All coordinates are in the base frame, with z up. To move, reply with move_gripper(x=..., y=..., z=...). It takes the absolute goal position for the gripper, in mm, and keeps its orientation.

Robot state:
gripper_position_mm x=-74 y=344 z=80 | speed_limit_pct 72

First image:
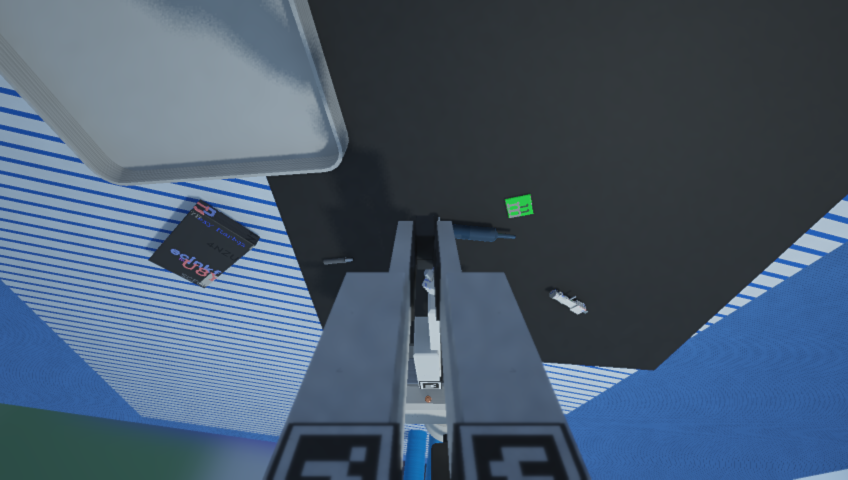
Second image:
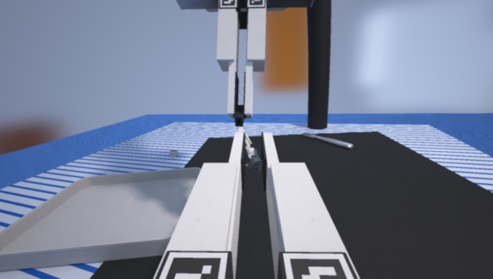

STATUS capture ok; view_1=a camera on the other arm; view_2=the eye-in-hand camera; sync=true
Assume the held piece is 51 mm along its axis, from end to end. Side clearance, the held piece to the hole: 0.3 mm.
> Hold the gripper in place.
move_gripper(x=-74, y=344, z=80)
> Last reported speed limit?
72%
